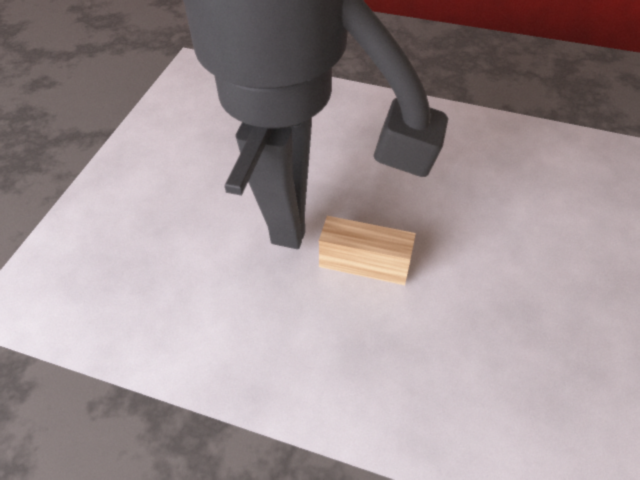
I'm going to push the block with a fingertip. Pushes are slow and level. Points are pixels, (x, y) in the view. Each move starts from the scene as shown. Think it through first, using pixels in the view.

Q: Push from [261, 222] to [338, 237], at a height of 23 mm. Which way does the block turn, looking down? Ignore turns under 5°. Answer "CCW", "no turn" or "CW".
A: Center of mass: [366, 250]
The line of the push goes through the center of mass.
That leaves almost no lever to turn it.
Answer: no turn

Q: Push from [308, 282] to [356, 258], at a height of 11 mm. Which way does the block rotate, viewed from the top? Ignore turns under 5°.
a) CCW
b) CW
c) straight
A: Center of mass: [366, 250]
The line of the push goes through the center of mass.
The fingertip meets that side 45° from head-on, so it slides along it, and the force ends up left of the center of mass.
That turns it clockwise.
Answer: b

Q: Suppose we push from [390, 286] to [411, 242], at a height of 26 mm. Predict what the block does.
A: Center of mass: [366, 250]
Looking along the push, its line passes 27 mm right of the center of mass.
Pushing on the right turns it counterclockwise.
Answer: It slides, and turns counterclockwise by about 40° (seen from above).

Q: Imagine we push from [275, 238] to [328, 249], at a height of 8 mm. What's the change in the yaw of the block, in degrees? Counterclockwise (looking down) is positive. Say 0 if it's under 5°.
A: Center of mass: [366, 250]
The line of the push goes through the center of mass.
That leaves almost no lever to turn it.
Answer: 0

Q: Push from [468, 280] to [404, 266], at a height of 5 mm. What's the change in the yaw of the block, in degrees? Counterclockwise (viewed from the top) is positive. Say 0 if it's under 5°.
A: Center of mass: [366, 250]
The line of the push goes through the center of mass.
That leaves almost no lever to turn it.
Answer: 0

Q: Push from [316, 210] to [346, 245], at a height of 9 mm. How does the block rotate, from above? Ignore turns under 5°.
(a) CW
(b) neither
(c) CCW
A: Center of mass: [366, 250]
Looking along the push, its line passes 6 mm right of the center of mass.
Pushing on the right turns it counterclockwise.
Answer: c

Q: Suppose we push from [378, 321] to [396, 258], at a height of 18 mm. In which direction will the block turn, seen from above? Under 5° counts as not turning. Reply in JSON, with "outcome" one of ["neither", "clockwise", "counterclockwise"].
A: Center of mass: [366, 250]
Looking along the push, its line passes 22 mm right of the center of mass.
Pushing on the right turns it counterclockwise.
Answer: {"outcome": "counterclockwise"}

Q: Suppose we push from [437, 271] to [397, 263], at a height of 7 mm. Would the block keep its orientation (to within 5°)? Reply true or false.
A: Center of mass: [366, 250]
The line of the push goes through the center of mass.
That leaves almost no lever to turn it.
Answer: true
